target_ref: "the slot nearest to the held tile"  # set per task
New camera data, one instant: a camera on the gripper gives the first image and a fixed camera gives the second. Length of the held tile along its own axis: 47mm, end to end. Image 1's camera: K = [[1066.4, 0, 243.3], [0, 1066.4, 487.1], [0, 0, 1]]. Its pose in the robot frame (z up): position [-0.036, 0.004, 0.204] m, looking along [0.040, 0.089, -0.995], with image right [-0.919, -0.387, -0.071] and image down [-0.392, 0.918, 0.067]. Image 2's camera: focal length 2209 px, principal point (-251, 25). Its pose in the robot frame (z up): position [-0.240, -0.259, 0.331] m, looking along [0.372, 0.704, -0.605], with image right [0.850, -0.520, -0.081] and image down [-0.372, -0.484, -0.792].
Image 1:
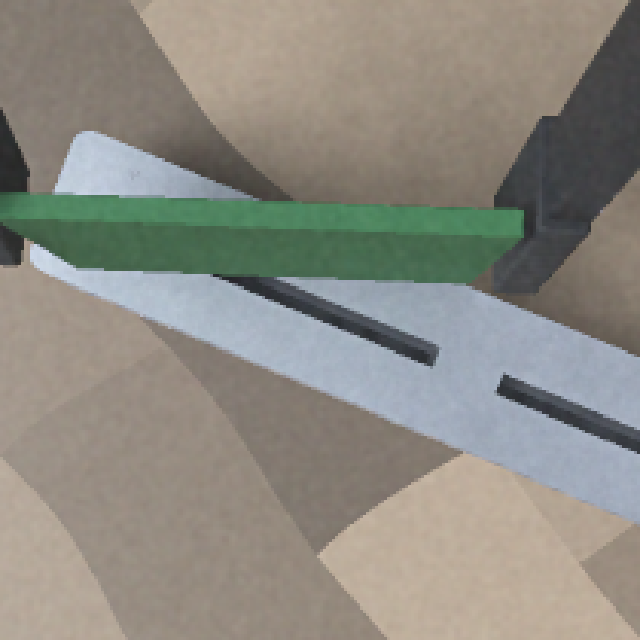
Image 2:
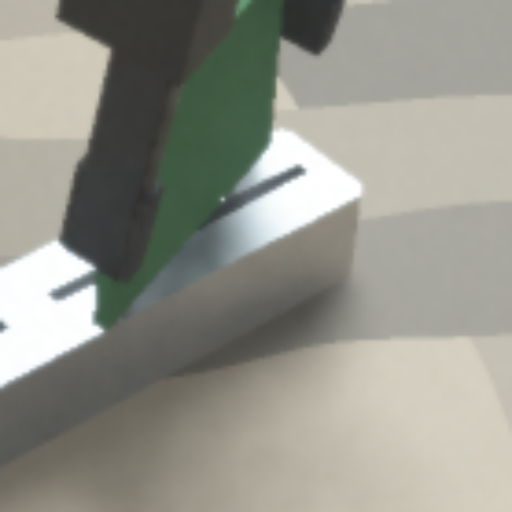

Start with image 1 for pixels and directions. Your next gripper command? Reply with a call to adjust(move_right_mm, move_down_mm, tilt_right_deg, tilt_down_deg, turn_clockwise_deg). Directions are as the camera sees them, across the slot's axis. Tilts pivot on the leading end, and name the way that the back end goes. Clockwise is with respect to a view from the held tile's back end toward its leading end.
adjust(-2.6, 2.1, 0, 0, 20)
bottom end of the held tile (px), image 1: (271, 267)
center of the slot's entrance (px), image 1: (256, 282)
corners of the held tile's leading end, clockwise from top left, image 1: (78, 250), (470, 265), (469, 284), (77, 269)
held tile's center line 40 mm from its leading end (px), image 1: (257, 224)
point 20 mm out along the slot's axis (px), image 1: (248, 265)
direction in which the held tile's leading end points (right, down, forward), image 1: [0.07, -0.07, 1.00]
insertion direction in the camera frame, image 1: [0.07, -0.07, 1.00]
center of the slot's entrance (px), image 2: (181, 230)
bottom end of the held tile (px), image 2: (185, 232)
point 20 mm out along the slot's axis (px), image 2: (185, 155)
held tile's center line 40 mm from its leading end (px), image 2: (193, 77)
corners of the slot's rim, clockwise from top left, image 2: (45, 293), (298, 162), (311, 171), (57, 303)
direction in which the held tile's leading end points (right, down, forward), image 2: [0.08, 0.79, 0.60]
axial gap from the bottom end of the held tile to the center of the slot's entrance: 2.6 mm
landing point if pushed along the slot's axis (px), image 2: (185, 242)
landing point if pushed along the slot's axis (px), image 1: (272, 269)
